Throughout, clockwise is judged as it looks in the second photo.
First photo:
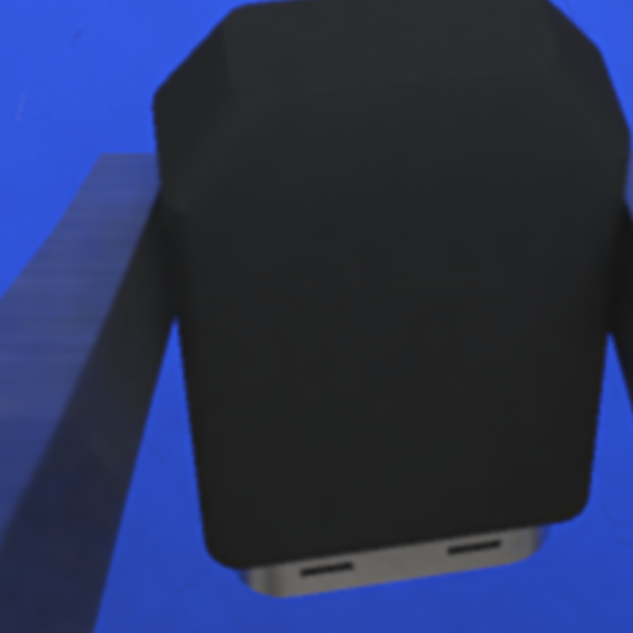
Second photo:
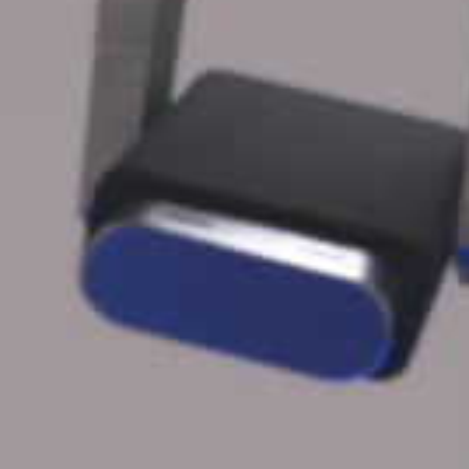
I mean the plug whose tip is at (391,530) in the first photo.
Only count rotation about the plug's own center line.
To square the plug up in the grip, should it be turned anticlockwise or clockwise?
Anticlockwise
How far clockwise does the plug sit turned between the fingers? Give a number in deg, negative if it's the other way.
+9
